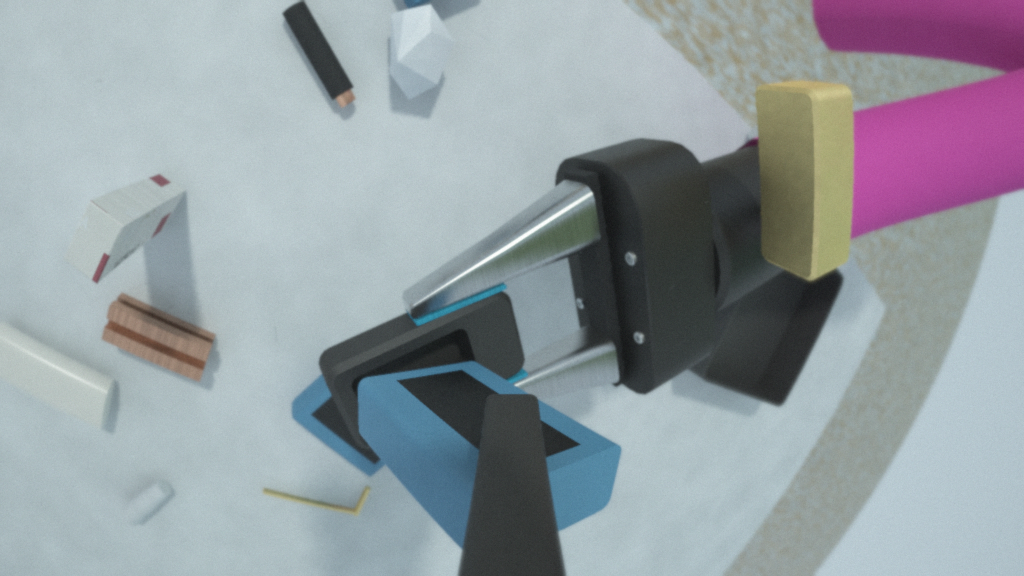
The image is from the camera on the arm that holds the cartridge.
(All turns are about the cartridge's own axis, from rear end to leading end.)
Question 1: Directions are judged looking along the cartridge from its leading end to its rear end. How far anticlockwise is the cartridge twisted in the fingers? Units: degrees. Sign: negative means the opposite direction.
+7

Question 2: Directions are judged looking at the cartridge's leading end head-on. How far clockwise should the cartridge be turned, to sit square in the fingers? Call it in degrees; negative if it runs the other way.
+7

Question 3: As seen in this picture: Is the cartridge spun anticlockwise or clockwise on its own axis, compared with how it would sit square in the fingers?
clockwise

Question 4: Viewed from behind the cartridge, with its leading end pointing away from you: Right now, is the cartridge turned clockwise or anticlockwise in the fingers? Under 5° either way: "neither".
clockwise
